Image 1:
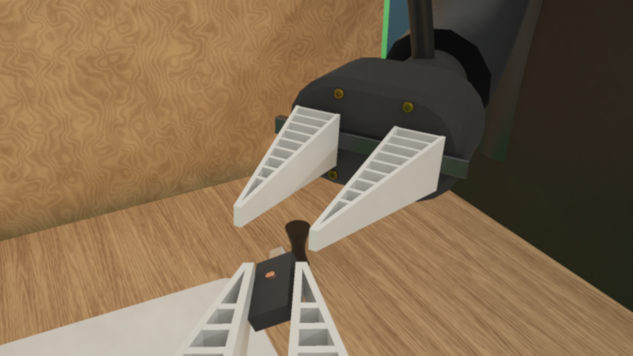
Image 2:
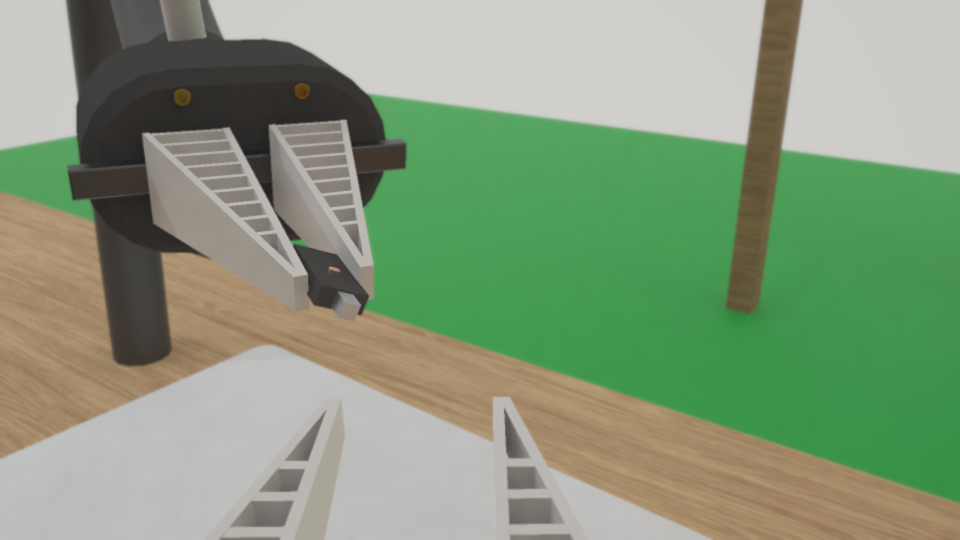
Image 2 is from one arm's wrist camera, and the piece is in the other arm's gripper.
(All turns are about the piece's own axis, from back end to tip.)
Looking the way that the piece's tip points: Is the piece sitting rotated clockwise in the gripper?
No
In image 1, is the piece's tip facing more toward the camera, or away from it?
Away
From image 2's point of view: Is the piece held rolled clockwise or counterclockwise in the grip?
Clockwise
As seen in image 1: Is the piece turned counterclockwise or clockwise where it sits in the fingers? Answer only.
Counterclockwise
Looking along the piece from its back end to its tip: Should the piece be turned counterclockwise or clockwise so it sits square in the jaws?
Clockwise
